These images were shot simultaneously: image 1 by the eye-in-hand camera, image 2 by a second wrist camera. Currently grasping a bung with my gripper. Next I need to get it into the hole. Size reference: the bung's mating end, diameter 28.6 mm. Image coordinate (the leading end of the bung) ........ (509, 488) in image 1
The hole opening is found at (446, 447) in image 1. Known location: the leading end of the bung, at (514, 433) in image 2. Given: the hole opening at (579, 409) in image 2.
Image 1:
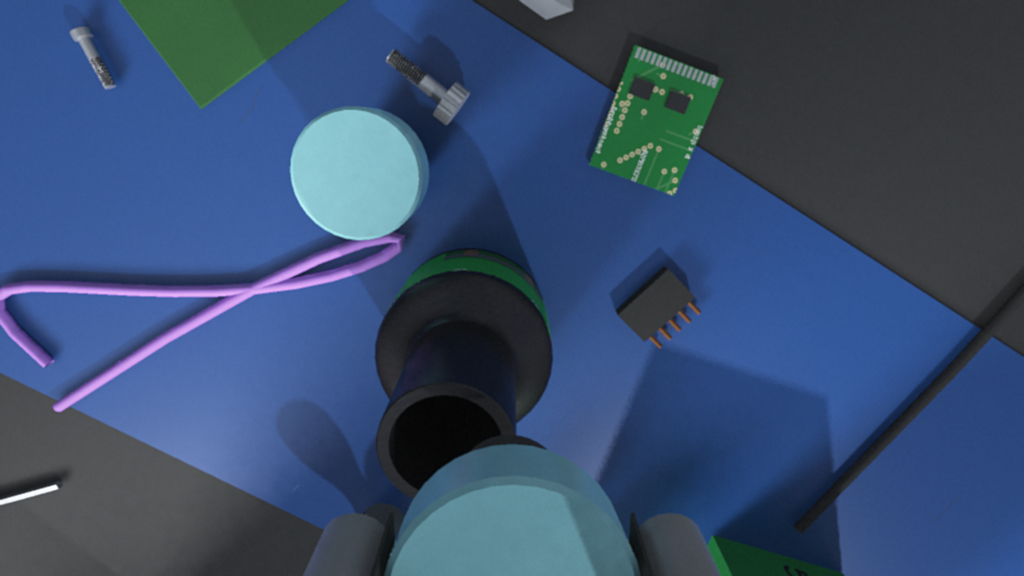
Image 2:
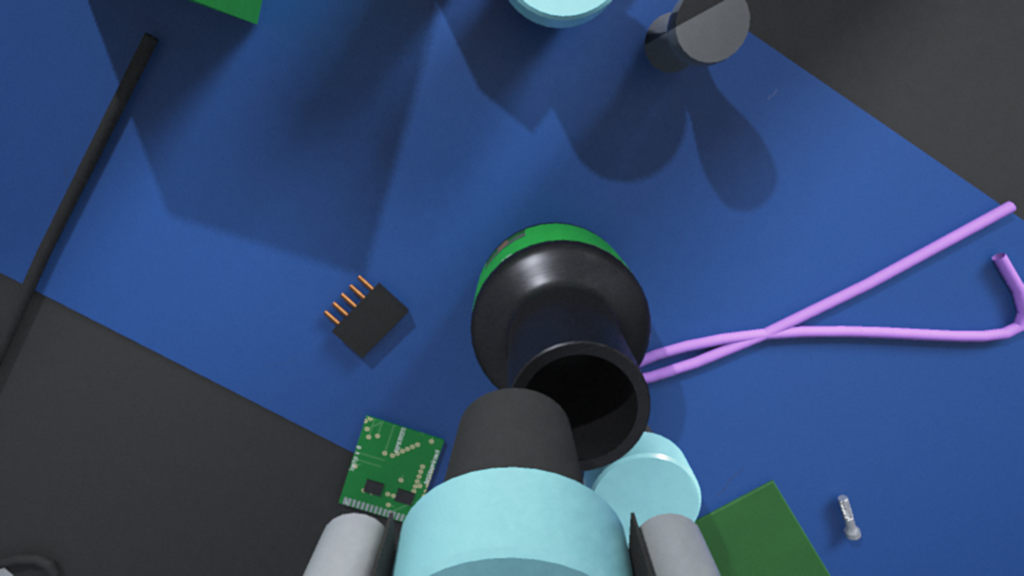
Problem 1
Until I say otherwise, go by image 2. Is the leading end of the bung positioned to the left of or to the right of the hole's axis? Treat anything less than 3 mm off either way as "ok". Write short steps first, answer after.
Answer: Leading end at (514, 433), hole at (579, 409)
Gap along the axis ≈ 14.8 mm
Pushed straight in, it lands at (514, 402)
Its miss has a component of 63.7 px left
Scale that way ≈ 4.09 px/mm
Offset = 63.7 / 4.09 = 15.6 mm
Answer: Left

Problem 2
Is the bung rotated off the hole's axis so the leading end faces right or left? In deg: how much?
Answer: Right, 2 deg

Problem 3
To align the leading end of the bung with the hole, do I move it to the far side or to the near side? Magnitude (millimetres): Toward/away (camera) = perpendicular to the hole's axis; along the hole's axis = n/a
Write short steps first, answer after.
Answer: Image 2: leading end at (514, 433), hole at (579, 409)
Image 1: leading end at (509, 488), hole at (446, 447)
Let g be the gap along the axis, d the offset away from image 2's camera, and s the offset to the right in image 2
s ≈ -15.6 mm
In image 2 it looks 2.1 mm out along the axis: 0.46 g + 0.88 d + 0.1 s = 2.1
In image 1 it looks 6.3 mm out along the axis: 0.52 g - 0.81 d + 0.28 s = 6.3
Solving: g = 14.9 mm, d = -3.6 mm
Answer: Far side, 3.6 mm

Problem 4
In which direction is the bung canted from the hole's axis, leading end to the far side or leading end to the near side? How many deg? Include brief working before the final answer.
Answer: If it were straight, the bung would be seen about 29° from end-on
It's seen about 42° from end-on
Its rear end leans 42 - 29 = 13° to the far side, so its leading end points to the near side
Answer: Near side, 13 deg
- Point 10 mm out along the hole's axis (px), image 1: (441, 470)
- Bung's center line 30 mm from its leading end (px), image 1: (511, 554)
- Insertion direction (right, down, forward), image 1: [0.00, -0.27, 0.96]
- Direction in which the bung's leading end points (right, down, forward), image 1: [-0.01, -0.06, 1.00]
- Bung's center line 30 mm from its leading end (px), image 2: (512, 549)
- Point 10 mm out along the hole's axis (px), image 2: (583, 429)
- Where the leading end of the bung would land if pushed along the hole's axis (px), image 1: (509, 453)

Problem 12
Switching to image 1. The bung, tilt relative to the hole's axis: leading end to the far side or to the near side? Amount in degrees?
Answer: Far side, 13 deg

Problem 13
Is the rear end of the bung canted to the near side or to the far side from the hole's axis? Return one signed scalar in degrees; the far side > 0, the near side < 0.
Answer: -13
